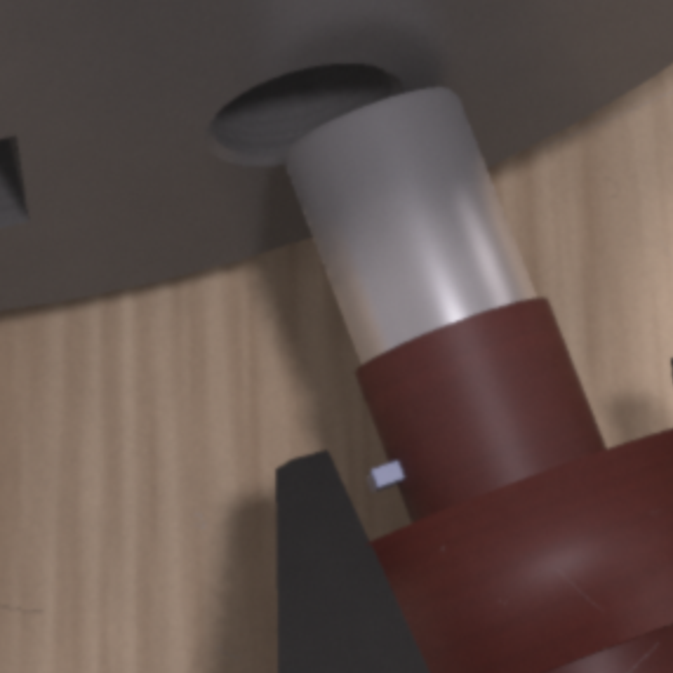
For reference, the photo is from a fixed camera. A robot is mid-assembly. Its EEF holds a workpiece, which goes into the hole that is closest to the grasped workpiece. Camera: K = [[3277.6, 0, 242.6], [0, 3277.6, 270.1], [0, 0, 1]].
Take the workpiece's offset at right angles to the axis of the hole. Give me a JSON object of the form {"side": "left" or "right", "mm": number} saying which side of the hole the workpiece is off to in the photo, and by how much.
{"side": "right", "mm": 6.6}
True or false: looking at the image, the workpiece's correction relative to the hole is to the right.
False
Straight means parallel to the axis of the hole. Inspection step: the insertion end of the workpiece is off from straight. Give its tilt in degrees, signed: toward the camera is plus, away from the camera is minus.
14°
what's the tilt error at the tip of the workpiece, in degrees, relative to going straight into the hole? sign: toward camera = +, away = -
+14°
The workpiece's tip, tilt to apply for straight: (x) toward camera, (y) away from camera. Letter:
y
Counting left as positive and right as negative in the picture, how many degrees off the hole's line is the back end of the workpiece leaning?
-5°
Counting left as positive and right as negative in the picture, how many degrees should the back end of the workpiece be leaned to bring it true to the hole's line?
5°
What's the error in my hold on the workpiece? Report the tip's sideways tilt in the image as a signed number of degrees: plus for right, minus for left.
-5°
